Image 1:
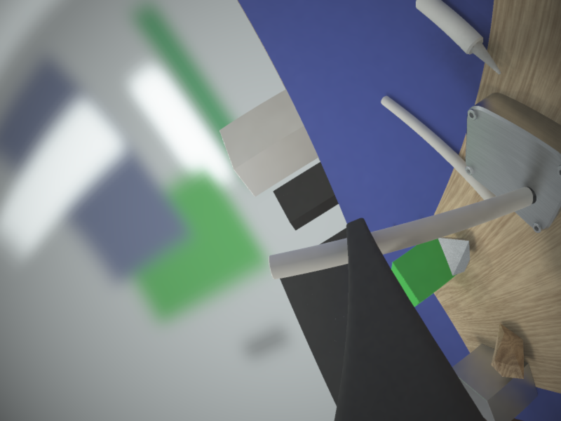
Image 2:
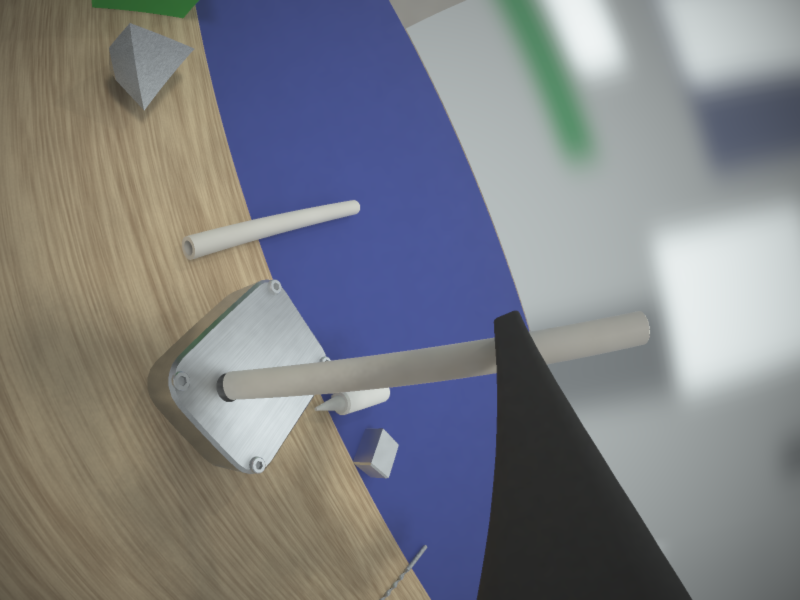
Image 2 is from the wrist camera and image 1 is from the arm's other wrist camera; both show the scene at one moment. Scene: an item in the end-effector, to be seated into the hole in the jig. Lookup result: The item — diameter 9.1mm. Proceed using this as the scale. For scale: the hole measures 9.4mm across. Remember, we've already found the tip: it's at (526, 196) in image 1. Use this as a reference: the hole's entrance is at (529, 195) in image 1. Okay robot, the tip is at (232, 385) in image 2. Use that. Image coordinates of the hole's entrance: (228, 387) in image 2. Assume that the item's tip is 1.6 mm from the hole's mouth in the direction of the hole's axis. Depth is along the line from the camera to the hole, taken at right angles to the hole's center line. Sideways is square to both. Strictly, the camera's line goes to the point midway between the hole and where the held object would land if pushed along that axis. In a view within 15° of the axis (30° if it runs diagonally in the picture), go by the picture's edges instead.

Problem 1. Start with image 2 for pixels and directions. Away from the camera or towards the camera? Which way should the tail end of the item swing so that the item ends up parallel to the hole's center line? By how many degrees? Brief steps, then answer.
If it were straight, the item would be seen about 33° from end-on
It's seen about 51° from end-on
Its tail end leans 51 - 33 = 18° away from the camera, so its tip points towards the camera
Answer: towards, 18°
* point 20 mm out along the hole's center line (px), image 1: (507, 218)
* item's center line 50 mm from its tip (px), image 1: (449, 222)
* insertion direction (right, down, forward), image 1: [0.85, -0.53, -0.07]
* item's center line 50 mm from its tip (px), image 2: (381, 371)
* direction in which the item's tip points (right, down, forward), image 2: [-0.97, 0.16, 0.19]
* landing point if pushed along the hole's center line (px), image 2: (229, 385)
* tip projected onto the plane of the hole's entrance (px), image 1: (528, 194)
